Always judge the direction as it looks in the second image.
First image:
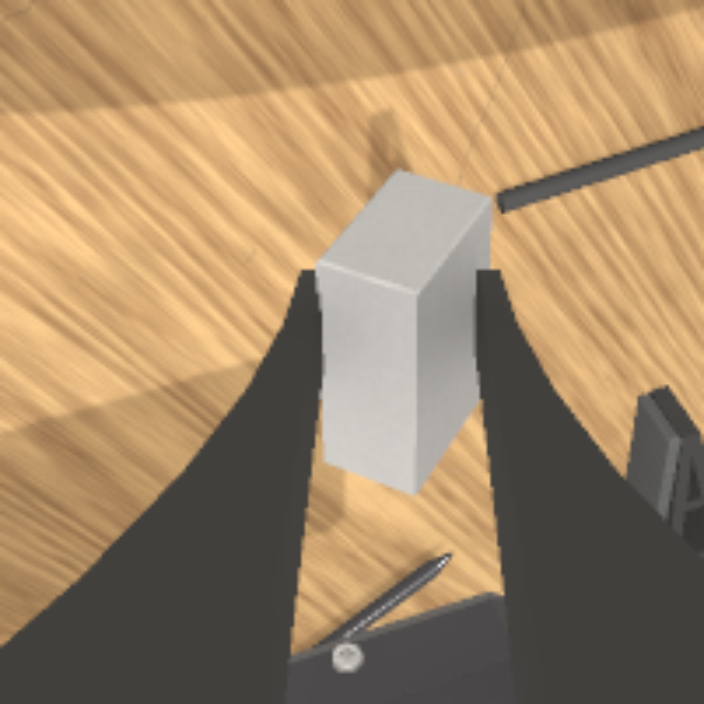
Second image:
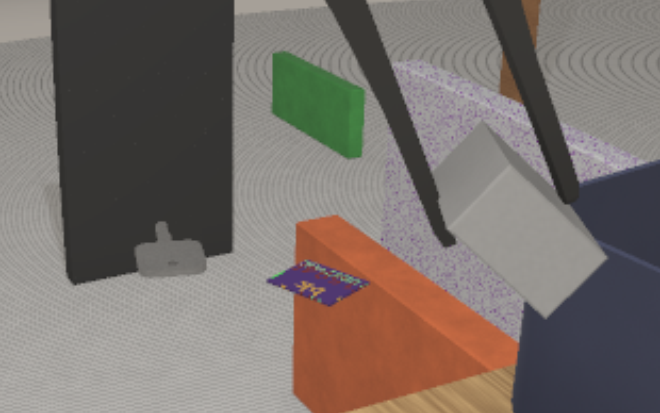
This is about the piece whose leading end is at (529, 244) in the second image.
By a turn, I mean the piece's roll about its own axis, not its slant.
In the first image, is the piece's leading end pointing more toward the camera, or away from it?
Away
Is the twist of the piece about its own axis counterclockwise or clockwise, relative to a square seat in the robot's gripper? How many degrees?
Counterclockwise, 27 deg
